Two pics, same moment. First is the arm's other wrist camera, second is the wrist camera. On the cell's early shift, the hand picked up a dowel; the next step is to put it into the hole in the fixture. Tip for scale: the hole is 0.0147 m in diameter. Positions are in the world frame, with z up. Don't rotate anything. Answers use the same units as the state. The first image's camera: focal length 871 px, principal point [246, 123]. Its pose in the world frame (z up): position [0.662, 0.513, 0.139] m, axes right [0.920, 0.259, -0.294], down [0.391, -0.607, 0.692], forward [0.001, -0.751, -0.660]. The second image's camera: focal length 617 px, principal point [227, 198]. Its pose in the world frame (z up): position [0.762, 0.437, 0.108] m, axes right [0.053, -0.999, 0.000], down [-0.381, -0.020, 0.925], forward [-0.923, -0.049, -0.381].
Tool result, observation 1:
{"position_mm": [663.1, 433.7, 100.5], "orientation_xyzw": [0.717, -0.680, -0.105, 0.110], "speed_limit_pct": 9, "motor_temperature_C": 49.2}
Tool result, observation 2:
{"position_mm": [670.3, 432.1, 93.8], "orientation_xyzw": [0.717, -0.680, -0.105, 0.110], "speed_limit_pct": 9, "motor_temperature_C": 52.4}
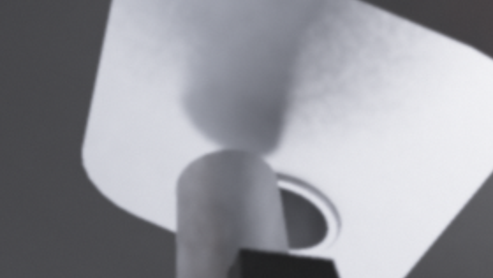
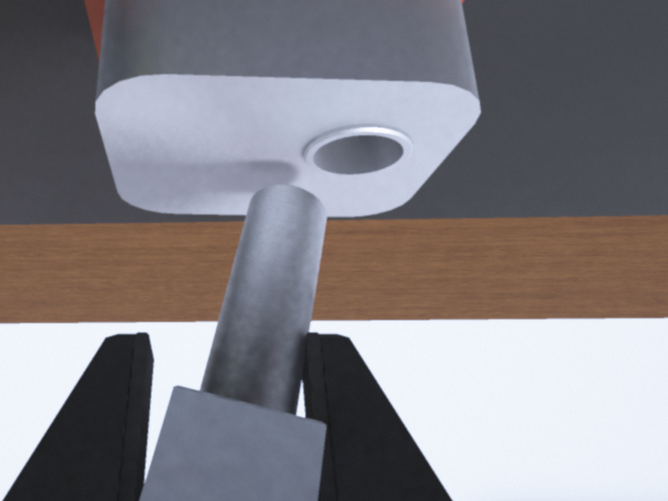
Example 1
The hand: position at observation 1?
[663.1, 433.7, 100.5]
